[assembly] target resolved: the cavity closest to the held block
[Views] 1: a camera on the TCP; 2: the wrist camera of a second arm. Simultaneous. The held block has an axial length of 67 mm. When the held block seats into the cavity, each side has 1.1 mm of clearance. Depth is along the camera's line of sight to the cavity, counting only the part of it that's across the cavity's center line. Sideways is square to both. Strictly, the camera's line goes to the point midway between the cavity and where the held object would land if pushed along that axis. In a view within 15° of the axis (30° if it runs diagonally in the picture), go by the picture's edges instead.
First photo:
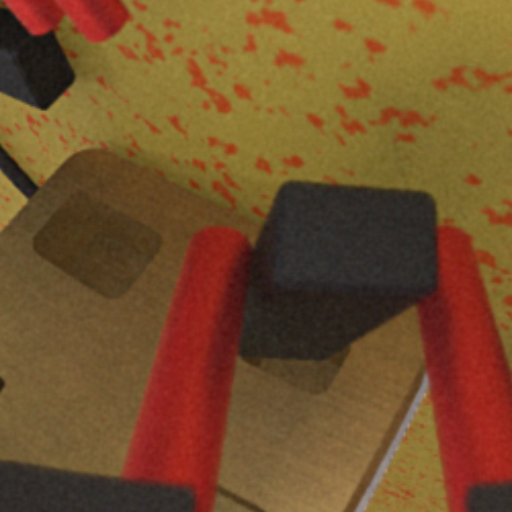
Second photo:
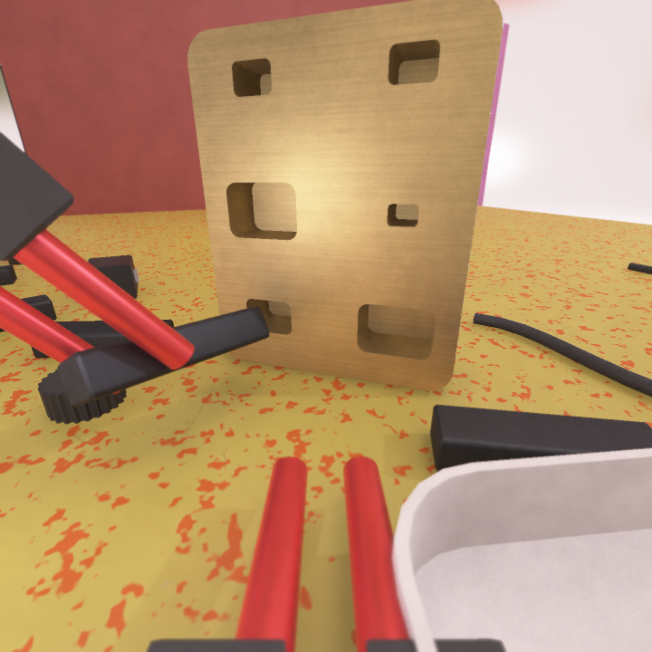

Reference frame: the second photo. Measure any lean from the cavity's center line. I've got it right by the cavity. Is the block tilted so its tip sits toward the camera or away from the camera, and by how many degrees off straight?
Tip toward the camera, 11°
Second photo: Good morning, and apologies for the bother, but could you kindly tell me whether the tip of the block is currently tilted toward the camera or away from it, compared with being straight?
Toward
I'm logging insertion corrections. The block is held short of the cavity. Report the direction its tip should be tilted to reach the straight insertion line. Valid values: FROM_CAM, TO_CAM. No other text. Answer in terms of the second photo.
FROM_CAM
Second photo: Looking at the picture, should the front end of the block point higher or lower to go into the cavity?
higher
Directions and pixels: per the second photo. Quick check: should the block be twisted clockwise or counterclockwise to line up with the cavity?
clockwise
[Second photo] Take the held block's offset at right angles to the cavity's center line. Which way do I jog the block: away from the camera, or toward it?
away
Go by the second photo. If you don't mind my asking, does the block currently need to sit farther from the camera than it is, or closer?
farther
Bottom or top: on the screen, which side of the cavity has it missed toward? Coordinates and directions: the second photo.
top
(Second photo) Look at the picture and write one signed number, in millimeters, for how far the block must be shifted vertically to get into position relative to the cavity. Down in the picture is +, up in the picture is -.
+1.3 mm
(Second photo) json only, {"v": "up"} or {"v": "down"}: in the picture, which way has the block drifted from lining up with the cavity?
{"v": "up"}
